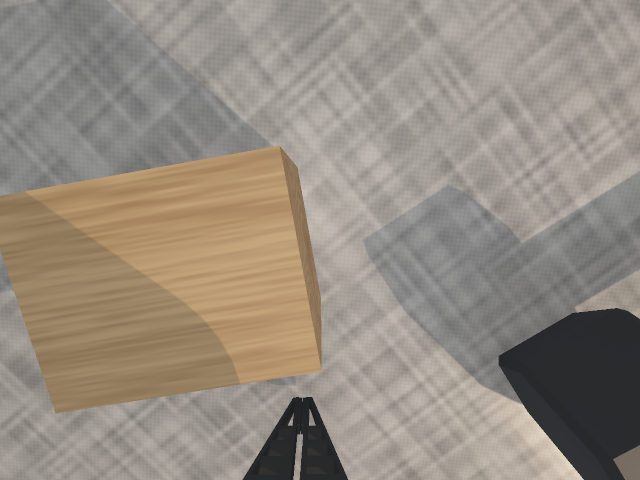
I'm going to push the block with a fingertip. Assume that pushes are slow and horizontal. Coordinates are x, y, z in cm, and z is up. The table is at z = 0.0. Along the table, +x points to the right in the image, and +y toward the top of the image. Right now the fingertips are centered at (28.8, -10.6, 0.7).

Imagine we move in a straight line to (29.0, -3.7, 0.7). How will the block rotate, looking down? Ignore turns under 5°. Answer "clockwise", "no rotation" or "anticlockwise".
anticlockwise
